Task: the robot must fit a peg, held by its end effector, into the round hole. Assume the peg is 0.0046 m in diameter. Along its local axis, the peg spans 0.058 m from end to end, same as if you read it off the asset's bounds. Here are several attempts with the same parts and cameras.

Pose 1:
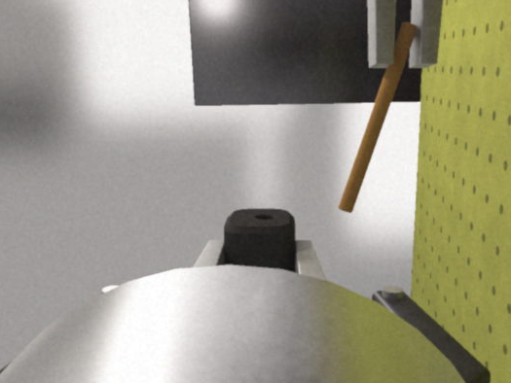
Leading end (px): (345, 210)
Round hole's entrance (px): (265, 216)
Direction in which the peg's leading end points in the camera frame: [-0.30, 0.93, 0.20]

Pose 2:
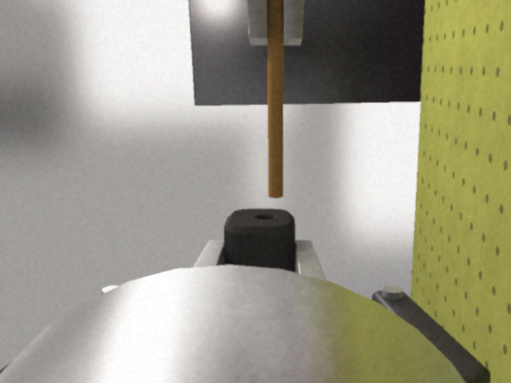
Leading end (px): (275, 196)
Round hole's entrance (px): (265, 216)
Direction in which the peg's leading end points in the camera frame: [0.00, 0.97, 0.24]

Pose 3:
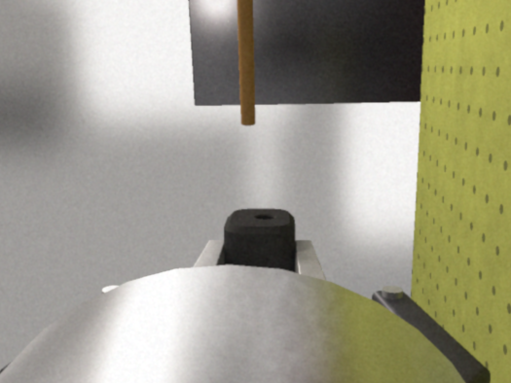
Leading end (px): (248, 124)
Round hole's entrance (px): (265, 216)
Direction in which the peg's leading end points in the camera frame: [0.01, 0.91, 0.41]

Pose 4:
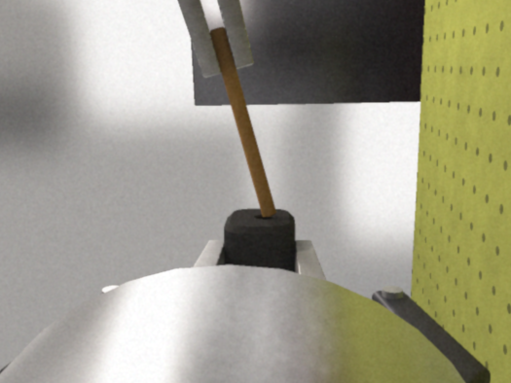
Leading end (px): (269, 215)
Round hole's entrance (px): (265, 216)
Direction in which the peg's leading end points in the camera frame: [0.26, 0.93, 0.24]

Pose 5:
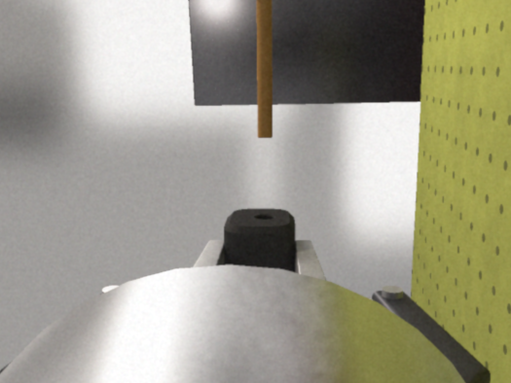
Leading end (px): (265, 137)
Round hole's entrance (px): (265, 216)
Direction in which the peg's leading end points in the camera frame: [0.00, 0.98, 0.18]

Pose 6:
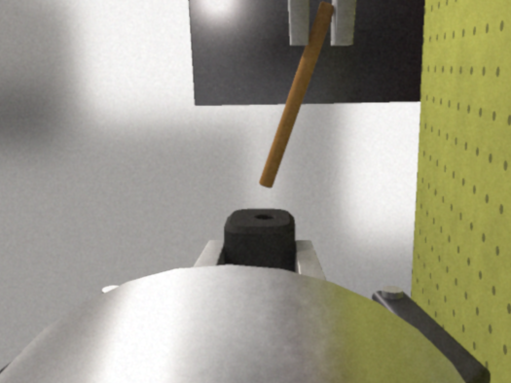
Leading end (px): (265, 185)
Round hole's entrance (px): (265, 216)
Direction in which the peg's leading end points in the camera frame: [-0.33, 0.92, 0.23]

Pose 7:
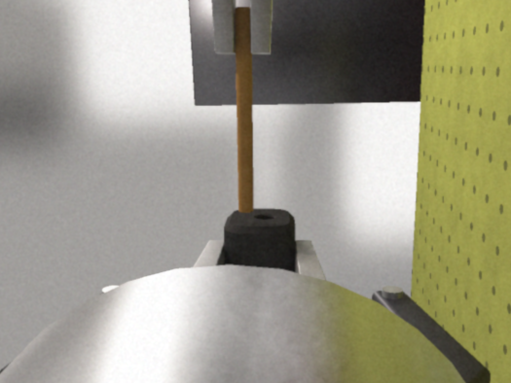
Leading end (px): (246, 211)
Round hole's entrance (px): (265, 216)
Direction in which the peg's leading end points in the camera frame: [0.00, 0.97, 0.24]

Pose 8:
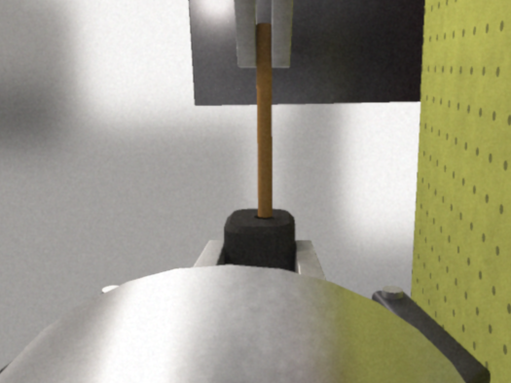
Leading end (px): (265, 216)
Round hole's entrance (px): (265, 216)
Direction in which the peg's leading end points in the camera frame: [0.00, 0.97, 0.24]
